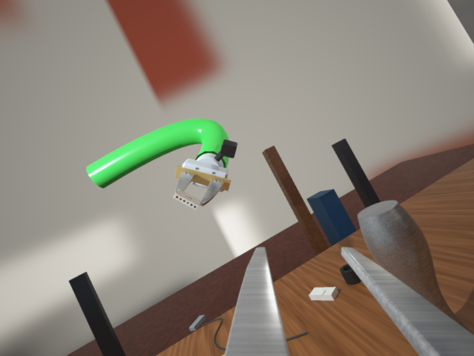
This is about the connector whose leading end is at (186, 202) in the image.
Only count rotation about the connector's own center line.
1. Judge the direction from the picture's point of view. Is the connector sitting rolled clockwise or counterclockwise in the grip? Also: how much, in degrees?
Clockwise, 16°
